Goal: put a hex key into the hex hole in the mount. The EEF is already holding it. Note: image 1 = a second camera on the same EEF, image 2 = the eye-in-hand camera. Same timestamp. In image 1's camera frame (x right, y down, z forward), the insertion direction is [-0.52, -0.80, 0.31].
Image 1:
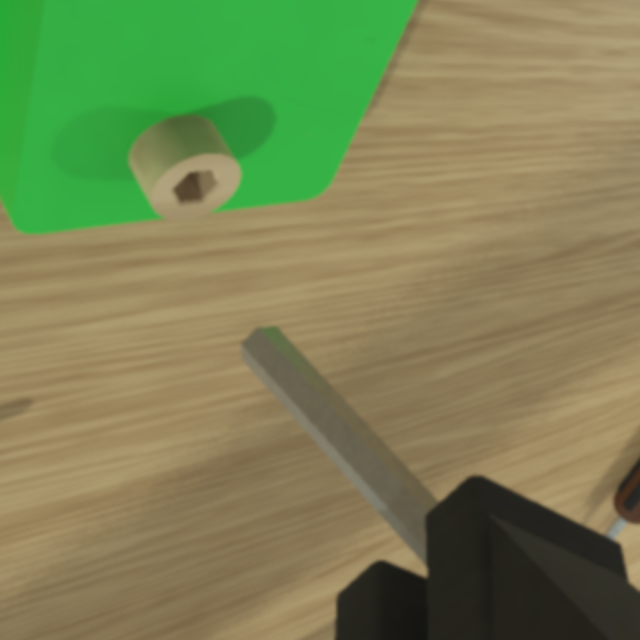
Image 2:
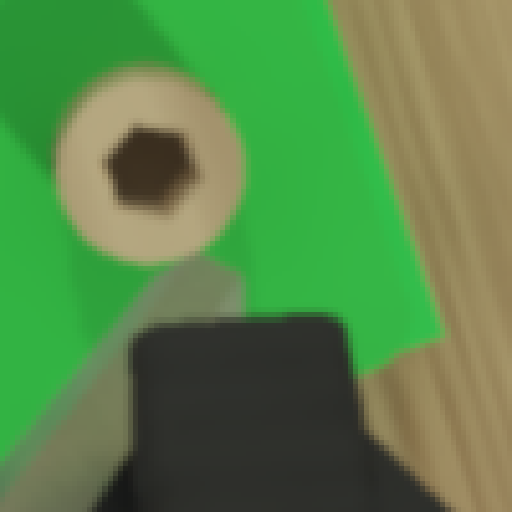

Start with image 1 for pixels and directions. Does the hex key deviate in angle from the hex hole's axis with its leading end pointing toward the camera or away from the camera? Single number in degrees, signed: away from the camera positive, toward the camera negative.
6
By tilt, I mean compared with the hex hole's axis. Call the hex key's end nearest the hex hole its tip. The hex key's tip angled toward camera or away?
away
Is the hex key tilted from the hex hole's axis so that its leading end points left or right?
Left
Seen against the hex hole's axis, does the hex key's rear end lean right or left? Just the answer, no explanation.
Right
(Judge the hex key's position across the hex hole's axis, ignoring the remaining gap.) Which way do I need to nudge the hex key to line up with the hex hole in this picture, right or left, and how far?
Right, 2.6 mm
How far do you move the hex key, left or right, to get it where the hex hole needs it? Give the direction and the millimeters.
2.6 mm right
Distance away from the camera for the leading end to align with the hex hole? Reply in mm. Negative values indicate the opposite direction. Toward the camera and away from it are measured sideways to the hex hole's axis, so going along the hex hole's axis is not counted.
1.6
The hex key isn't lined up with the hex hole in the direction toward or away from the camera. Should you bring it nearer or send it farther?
Farther
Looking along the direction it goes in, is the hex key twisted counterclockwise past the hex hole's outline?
No.
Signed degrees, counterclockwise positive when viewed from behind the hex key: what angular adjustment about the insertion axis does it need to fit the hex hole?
+16
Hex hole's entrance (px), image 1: (196, 187)
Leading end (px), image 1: (257, 340)
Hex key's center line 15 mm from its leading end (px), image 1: (342, 434)
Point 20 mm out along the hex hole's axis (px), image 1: (275, 321)
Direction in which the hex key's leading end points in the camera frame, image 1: [-0.66, -0.65, 0.37]
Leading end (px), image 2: (200, 300)
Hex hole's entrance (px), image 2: (150, 171)
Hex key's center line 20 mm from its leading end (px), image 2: (139, 387)
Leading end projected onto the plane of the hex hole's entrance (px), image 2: (169, 219)
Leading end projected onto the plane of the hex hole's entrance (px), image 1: (171, 191)
